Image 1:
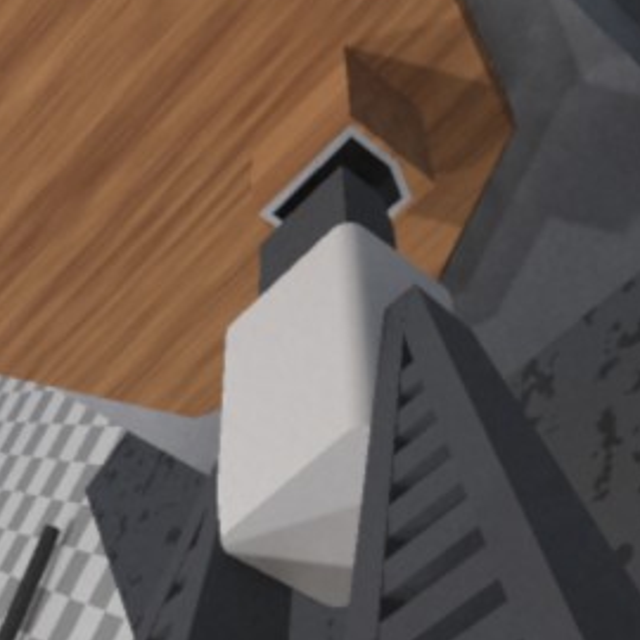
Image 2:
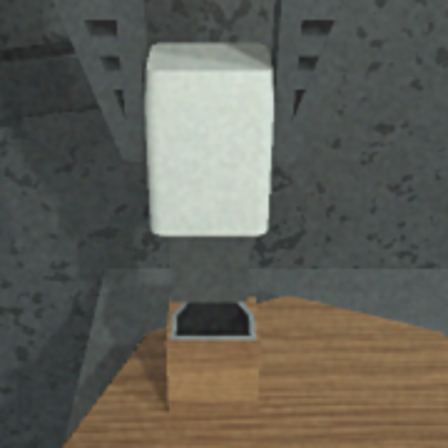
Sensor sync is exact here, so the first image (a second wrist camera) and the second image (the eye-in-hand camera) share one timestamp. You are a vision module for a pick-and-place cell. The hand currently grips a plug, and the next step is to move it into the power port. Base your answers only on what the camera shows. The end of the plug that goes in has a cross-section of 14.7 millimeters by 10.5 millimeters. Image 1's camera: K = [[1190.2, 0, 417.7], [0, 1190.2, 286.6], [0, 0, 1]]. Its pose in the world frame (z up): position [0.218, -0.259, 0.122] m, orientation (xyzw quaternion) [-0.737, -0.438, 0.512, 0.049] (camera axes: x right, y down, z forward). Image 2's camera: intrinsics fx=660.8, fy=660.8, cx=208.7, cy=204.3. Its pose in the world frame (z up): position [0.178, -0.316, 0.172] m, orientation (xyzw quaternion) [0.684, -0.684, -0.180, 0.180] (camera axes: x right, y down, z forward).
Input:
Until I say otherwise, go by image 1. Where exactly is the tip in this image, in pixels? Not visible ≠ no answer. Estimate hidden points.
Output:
[332, 228]
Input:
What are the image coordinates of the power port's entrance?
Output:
[343, 199]
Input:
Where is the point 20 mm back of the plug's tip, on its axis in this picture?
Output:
[339, 331]
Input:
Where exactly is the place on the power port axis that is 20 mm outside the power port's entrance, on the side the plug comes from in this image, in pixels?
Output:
[350, 292]
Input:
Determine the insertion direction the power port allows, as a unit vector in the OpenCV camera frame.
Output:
[-0.09, -0.60, 0.80]
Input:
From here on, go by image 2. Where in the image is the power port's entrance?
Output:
[213, 318]
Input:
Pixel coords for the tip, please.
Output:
[209, 287]
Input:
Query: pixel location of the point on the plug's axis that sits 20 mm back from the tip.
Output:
[209, 199]
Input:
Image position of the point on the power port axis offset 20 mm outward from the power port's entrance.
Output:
[213, 239]
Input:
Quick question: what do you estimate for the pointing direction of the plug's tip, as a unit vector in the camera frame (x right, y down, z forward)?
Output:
[0.00, 0.87, 0.49]
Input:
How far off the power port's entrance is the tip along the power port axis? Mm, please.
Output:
10 mm
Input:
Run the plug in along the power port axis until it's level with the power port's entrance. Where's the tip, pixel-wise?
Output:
[209, 328]
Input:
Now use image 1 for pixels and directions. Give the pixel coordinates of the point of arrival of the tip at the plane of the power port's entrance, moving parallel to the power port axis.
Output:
[330, 182]
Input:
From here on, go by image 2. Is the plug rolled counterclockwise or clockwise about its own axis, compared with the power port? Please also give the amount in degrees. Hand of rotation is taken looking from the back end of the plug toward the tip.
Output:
0 deg
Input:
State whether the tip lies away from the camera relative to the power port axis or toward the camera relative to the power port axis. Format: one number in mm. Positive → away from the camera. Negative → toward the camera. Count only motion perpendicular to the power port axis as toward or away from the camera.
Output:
-3
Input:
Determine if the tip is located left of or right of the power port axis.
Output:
left
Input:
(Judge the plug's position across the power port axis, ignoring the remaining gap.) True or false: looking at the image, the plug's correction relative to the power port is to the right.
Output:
True
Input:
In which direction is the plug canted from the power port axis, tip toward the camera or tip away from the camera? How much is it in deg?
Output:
0 deg
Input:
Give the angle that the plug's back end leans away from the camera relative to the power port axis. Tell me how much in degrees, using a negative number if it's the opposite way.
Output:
0
